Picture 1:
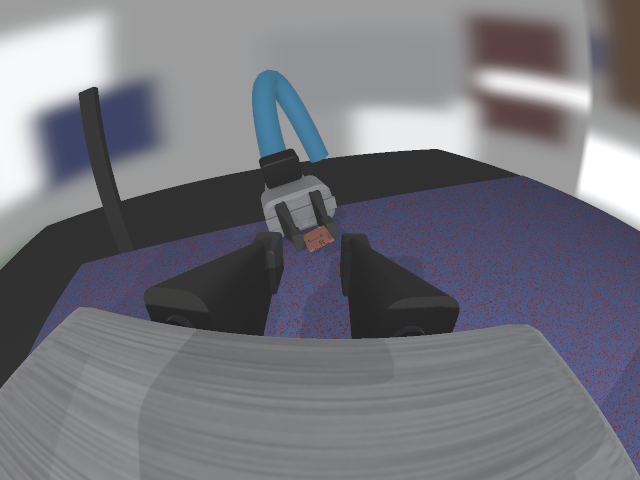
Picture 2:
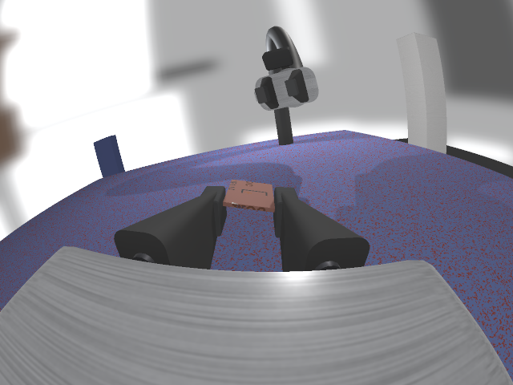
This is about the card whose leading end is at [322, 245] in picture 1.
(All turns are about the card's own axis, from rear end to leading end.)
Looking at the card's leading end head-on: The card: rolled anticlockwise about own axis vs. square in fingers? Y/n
yes
